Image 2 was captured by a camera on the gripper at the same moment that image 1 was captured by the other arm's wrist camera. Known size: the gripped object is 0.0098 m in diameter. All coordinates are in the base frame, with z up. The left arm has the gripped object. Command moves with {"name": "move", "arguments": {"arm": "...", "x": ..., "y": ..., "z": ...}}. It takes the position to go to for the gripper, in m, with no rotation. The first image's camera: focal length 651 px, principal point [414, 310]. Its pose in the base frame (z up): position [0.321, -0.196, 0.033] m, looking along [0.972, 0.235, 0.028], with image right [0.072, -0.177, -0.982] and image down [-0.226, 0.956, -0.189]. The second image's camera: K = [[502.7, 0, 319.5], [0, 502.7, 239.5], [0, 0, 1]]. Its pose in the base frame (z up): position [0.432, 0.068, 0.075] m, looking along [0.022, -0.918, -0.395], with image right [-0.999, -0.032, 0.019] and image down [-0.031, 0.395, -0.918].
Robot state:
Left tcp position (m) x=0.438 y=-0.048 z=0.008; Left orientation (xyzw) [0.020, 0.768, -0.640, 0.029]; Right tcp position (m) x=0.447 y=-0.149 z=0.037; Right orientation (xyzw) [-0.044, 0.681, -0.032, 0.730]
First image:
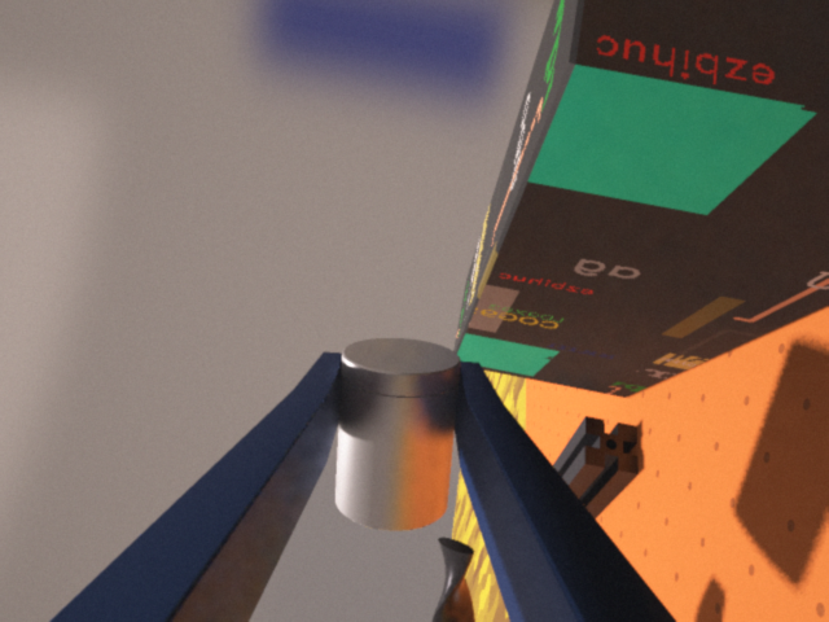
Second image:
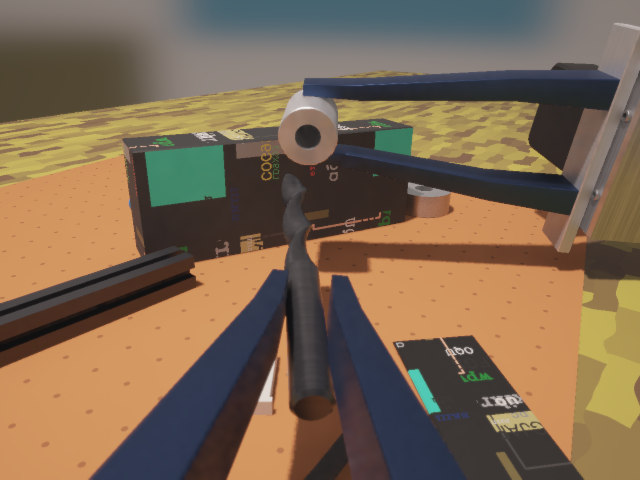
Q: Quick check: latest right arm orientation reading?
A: [-0.044, 0.681, -0.032, 0.730]
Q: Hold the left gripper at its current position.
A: {"name": "move", "arguments": {"arm": "left", "x": 0.438, "y": -0.048, "z": 0.008}}
